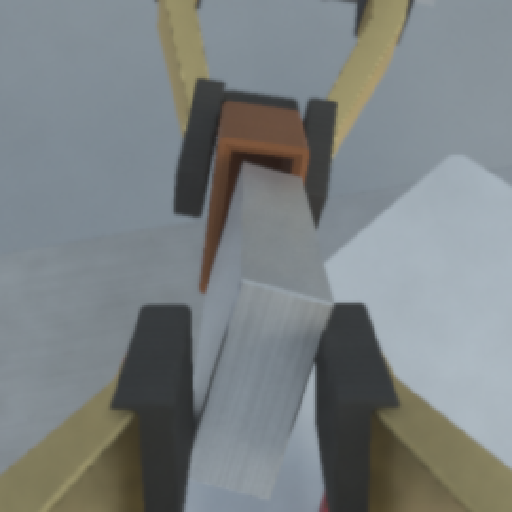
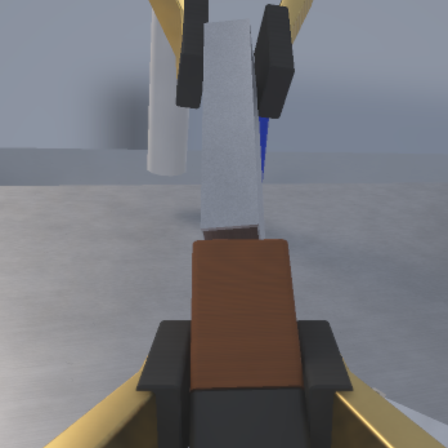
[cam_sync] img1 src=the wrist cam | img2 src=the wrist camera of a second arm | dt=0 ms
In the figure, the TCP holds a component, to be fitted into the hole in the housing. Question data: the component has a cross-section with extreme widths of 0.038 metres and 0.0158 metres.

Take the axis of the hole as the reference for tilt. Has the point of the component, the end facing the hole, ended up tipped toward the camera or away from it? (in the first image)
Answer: Away from it
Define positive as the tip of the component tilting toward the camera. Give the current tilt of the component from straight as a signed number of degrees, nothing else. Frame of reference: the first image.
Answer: -5
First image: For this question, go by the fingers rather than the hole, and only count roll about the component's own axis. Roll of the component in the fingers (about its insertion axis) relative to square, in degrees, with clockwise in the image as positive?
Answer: 17°
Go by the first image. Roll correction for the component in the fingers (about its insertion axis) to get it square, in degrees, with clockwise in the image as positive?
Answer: -17°
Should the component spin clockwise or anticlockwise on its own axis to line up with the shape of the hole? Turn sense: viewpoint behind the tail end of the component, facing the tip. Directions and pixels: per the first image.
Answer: Anticlockwise
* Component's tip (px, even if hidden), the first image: (252, 236)
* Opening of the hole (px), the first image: (252, 224)
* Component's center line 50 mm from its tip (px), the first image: (253, 307)
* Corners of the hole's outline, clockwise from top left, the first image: (231, 152), (294, 160), (272, 291), (212, 284)
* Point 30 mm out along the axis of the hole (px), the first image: (253, 269)
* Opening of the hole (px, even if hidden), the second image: (238, 291)
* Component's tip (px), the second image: (237, 265)
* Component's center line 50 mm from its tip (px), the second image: (234, 140)
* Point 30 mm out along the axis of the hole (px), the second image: (234, 213)
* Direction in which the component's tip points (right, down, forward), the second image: [0.02, 0.85, -0.53]
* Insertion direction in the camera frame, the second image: [0.04, 0.80, -0.60]
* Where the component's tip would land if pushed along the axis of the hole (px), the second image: (238, 291)
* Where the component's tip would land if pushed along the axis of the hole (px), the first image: (252, 224)
